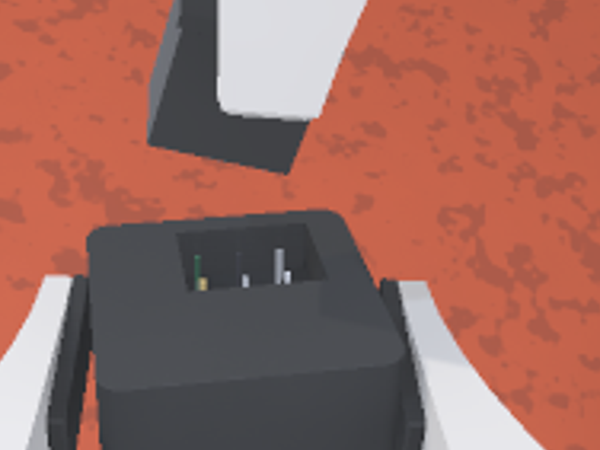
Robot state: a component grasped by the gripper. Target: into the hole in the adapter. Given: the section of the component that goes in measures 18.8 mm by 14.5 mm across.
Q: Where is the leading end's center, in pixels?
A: (216, 130)
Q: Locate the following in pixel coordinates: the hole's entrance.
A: (249, 255)
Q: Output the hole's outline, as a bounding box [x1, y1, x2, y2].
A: [175, 222, 328, 291]
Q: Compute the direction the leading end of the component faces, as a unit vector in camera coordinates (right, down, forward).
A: [-0.29, 0.79, 0.55]
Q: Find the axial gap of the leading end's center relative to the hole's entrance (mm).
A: 18.9 mm
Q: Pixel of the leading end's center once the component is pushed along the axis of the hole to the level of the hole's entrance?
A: (216, 250)
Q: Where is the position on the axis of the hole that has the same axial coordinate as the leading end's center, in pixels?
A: (251, 135)
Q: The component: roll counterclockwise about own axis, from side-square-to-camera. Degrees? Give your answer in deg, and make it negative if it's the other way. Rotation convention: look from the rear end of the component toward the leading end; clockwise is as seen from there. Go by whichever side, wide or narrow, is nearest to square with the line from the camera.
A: +12
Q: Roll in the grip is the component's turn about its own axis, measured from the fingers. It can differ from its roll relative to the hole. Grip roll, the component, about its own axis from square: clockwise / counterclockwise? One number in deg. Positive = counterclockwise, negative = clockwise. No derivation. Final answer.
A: -4
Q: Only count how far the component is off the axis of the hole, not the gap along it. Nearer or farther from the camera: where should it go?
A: nearer
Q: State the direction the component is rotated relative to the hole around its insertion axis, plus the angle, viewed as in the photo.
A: clockwise, 5°
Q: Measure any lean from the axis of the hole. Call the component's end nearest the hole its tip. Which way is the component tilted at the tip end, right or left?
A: Left
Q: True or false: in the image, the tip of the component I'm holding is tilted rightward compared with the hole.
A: False
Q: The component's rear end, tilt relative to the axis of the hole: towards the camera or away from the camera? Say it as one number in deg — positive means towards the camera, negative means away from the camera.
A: +6
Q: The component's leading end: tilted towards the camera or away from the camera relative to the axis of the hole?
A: away
